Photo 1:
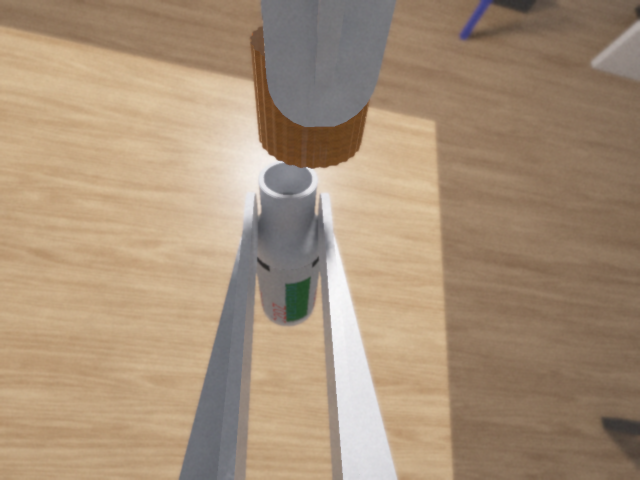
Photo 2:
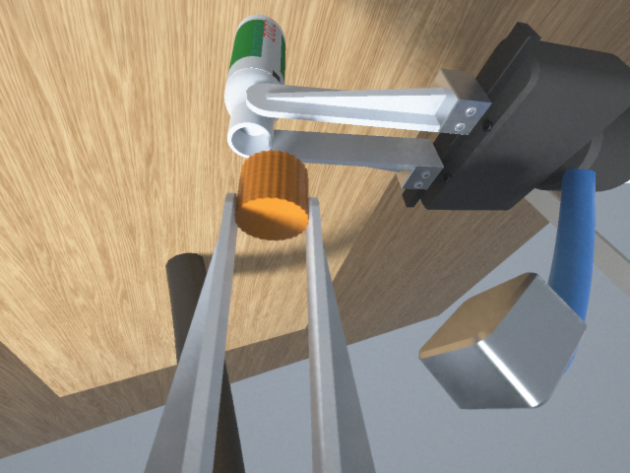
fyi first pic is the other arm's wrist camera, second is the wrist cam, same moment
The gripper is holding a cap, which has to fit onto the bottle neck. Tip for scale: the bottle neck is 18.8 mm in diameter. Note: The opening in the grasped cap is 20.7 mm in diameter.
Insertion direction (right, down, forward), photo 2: [-0.04, -0.84, 0.54]
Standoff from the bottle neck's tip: 22 mm
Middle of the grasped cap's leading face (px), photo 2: (274, 175)
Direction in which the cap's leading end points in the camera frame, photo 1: [-0.07, 0.63, 0.77]
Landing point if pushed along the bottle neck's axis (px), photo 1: (306, 201)
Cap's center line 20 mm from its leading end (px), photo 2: (272, 219)
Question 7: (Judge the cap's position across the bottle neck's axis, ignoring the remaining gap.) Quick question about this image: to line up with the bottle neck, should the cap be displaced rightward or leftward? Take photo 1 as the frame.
It should be displaced leftward.
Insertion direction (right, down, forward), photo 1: [-0.07, 0.62, 0.78]
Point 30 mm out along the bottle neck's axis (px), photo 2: (244, 198)
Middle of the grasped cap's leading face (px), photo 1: (310, 136)
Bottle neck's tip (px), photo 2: (250, 142)
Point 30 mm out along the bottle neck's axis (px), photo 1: (287, 81)
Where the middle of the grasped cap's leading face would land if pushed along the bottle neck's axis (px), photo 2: (276, 135)
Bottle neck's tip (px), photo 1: (288, 177)
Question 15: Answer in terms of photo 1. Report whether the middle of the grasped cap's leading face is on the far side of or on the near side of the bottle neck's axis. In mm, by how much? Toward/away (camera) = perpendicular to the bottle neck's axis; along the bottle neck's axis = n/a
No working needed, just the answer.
Near side, 10 mm
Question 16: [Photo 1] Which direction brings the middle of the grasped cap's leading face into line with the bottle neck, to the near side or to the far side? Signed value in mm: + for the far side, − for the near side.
10
